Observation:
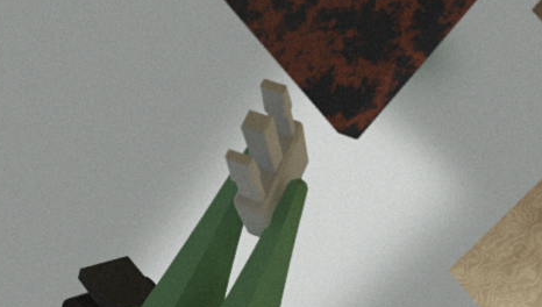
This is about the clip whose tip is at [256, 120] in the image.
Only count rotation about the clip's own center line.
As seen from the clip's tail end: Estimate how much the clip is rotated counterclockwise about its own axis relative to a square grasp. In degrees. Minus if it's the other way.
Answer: -25
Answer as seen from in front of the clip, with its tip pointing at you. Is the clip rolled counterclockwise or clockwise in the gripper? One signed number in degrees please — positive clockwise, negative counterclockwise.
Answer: -25
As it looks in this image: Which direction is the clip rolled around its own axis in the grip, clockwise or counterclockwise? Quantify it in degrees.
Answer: counterclockwise, 25°
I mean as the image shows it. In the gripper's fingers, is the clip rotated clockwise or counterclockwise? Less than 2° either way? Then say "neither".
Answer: counterclockwise
